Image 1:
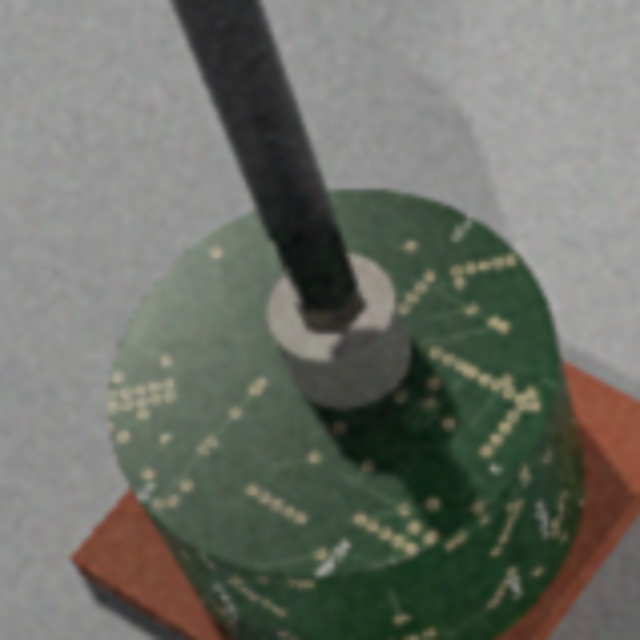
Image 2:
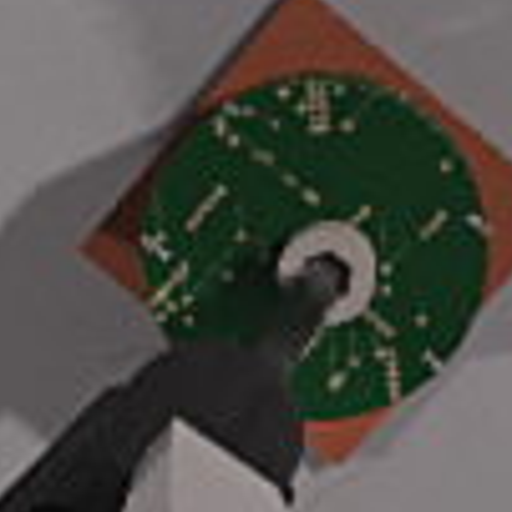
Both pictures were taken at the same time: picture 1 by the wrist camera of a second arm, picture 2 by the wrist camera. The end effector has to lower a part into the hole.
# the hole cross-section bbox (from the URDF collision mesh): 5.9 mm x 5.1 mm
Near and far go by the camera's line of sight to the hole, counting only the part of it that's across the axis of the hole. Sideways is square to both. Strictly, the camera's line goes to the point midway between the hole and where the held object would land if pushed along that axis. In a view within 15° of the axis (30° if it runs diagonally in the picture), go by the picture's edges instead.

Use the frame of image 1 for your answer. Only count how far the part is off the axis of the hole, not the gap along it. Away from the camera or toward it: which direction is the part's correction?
Away from the camera.
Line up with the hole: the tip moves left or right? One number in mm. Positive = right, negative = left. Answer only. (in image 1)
-0.1
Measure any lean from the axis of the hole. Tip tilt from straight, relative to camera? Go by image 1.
5° away from the camera.
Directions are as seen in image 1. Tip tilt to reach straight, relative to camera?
5° toward the camera.
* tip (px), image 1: [325, 288]
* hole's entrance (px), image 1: [331, 305]
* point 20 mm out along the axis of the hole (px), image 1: [271, 149]
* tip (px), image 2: [316, 285]
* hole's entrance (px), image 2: [326, 277]
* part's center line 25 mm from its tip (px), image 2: [284, 329]
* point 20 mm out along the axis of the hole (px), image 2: [319, 306]
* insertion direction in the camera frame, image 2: [0.11, -0.19, 0.97]
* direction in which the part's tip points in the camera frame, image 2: [0.20, -0.21, 0.96]
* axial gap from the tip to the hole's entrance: 3.6 mm
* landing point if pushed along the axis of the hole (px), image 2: [317, 280]
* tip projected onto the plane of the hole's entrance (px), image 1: [335, 314]
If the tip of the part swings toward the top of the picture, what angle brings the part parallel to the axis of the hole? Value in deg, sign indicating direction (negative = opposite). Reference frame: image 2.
-1
